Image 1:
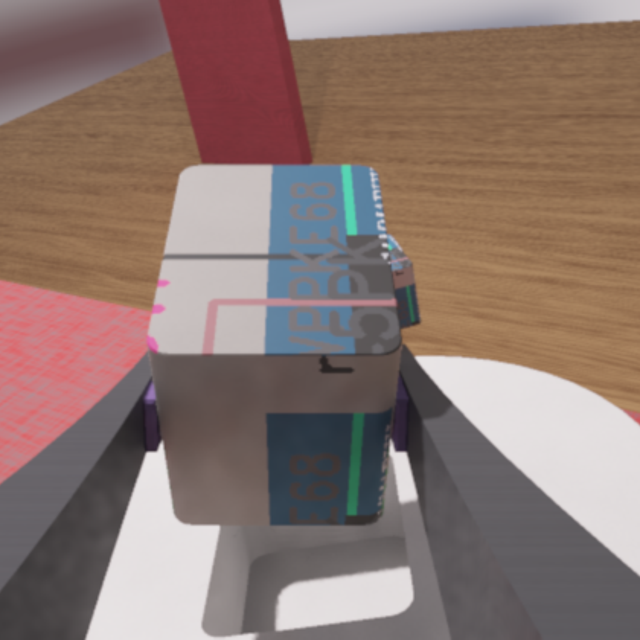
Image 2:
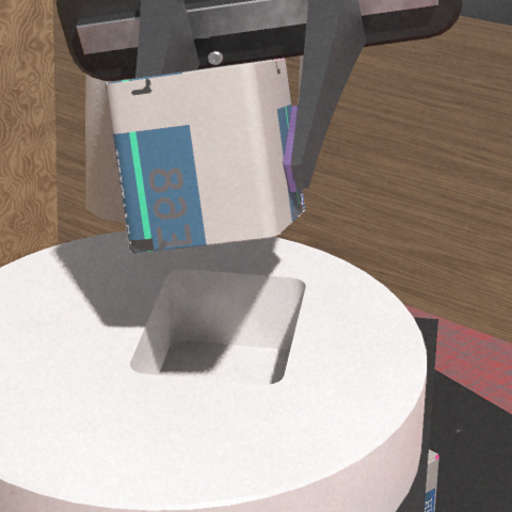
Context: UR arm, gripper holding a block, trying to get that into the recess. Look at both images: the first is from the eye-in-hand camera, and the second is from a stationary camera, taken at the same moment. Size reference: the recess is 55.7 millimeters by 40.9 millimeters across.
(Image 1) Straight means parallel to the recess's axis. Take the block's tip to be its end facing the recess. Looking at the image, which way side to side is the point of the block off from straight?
Left
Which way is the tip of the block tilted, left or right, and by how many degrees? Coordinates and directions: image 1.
Left, 8.0 degrees
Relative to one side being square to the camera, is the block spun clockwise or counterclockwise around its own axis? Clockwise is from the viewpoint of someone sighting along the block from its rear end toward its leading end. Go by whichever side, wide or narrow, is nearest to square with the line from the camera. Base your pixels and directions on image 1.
Clockwise
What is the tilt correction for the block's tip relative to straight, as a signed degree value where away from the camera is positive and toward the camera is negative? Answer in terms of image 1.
-21.2°
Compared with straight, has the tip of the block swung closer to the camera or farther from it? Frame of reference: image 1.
farther
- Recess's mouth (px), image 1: [308, 532]
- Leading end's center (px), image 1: [280, 413]
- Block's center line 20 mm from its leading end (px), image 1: [278, 342]
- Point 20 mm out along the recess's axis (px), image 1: [290, 452]
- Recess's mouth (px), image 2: [222, 323]
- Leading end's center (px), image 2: [222, 230]
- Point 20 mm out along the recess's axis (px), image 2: [221, 259]
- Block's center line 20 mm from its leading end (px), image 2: [211, 156]
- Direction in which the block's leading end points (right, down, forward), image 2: [0.13, 0.99, 0.10]
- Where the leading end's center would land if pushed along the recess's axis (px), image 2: [222, 323]
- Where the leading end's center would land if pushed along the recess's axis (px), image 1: [306, 531]
